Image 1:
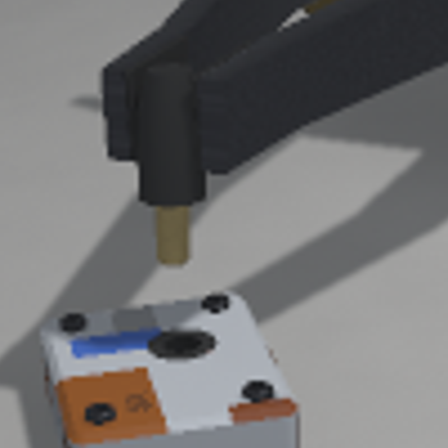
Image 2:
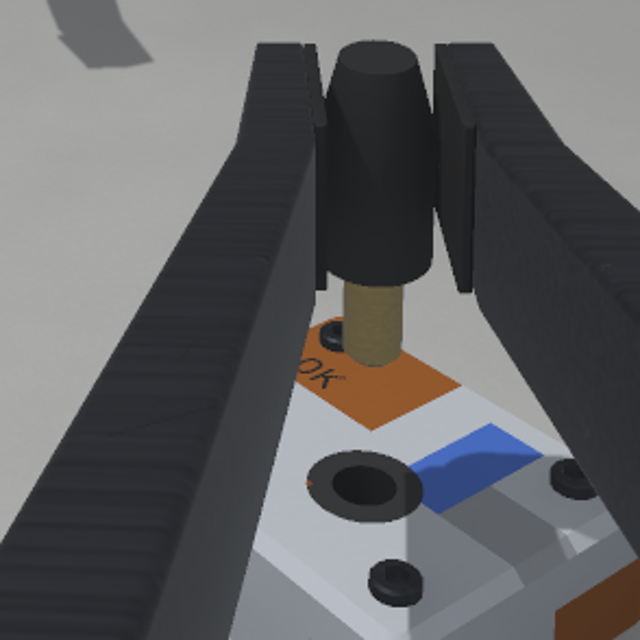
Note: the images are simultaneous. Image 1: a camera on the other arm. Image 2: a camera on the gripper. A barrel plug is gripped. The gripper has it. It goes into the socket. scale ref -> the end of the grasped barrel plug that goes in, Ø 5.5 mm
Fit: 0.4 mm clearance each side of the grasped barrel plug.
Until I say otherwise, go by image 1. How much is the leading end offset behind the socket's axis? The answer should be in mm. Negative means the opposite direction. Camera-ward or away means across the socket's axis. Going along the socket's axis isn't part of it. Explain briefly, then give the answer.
Image 1: leading end at [173, 262], socket at [181, 344]
Image 2: leading end at [372, 354], socket at [364, 485]
Let g be the gap along the axis, d the offset away from image 1's camera, and s the offset to the right in image 1
s ≈ -0.4 mm
In image 1 it looks 13.0 mm out along the axis: 0.89 g + 0.46 d = 13.0
In image 2 it looks 11.6 mm out along the axis: 0.81 g - 0.47 d - 0.35 s = 11.6
Solving: g = 14.4 mm, d = 0.4 mm
=> 0.4
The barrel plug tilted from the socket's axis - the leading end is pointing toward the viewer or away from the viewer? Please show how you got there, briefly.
Leading end at [173, 262]
30 mm back along its center line: [170, 76]
If it were straight, that would be at [161, 81]
The difference has a component of 4.8 px away from the viewer
At about 2.14 px/mm, that's 4.8 / 2.14 = 2.2 mm
Its top leans asin(2.2 / 30) = 4° that way, so its leading end points toward the viewer
=> Toward
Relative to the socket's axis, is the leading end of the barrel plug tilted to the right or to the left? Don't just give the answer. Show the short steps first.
Leading end at [173, 262]
30 mm back along its center line: [170, 76]
If it were straight, that would be at [161, 81]
The difference has a component of 9.2 px to the right
At about 6.67 px/mm, that's 9.2 / 6.67 = 1.4 mm
Its top leans asin(1.4 / 30) = 3° that way, so its leading end points to the left
=> Left
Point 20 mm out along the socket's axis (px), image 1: [174, 231]
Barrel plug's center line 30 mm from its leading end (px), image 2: [377, 68]
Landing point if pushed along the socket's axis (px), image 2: [370, 487]
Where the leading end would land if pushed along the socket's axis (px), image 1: [179, 343]
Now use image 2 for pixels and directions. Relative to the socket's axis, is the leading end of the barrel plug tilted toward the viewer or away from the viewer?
Away
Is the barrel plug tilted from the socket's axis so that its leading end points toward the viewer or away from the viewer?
Away
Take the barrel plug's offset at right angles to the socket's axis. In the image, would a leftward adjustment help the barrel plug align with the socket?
Yes
